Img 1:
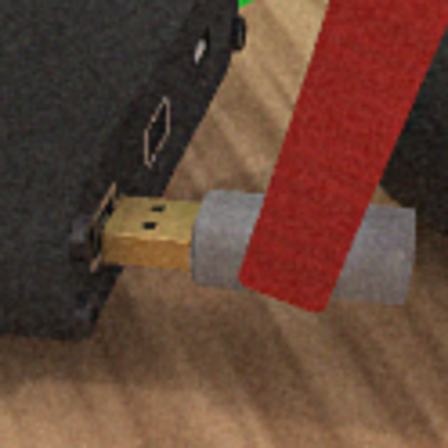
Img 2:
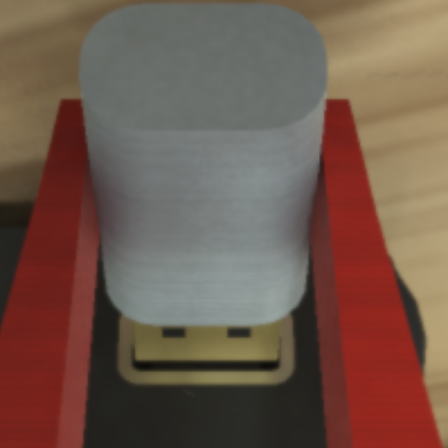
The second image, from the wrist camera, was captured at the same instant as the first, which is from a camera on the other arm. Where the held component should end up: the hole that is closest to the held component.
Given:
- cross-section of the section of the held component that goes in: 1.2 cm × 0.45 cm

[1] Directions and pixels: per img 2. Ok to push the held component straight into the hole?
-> Yes. It's lined up and straight, so slide it straight in.
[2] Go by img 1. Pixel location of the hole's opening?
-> [103, 227]
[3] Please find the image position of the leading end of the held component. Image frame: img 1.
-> [111, 228]
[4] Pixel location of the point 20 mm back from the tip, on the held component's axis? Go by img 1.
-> [261, 242]
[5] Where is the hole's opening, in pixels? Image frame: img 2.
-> [206, 343]
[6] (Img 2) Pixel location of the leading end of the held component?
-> [206, 337]
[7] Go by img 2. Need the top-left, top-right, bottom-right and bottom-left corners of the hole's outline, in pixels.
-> [133, 316], [279, 316], [280, 371], [131, 371]
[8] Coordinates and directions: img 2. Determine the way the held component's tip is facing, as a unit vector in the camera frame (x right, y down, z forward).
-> [0.01, 0.56, 0.83]
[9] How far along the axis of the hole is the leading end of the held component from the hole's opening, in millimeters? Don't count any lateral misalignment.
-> 1 mm
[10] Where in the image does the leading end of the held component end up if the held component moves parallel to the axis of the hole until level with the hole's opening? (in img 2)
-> [206, 342]
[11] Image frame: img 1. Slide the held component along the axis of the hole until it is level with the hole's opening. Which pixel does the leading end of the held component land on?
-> [103, 227]
